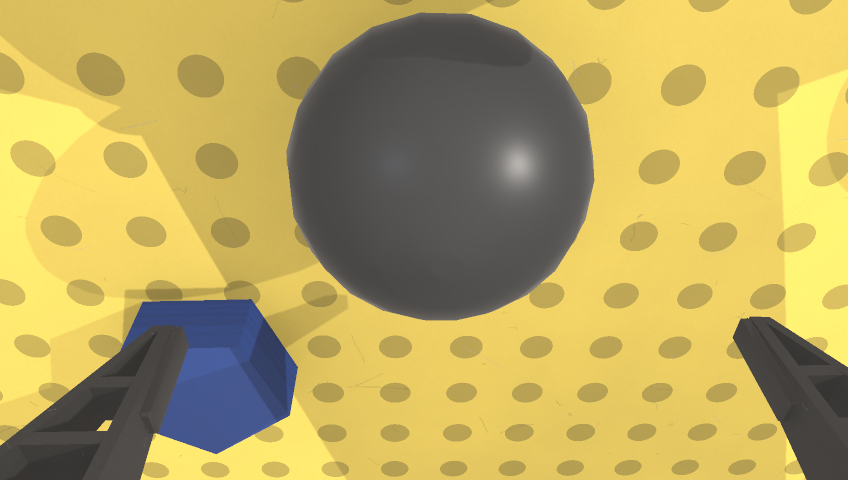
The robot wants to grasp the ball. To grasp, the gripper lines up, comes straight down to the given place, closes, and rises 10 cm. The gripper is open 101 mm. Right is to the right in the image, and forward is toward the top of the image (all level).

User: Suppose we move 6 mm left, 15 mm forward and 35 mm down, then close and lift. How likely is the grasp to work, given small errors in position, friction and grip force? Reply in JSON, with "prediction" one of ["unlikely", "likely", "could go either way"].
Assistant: {"prediction": "likely"}
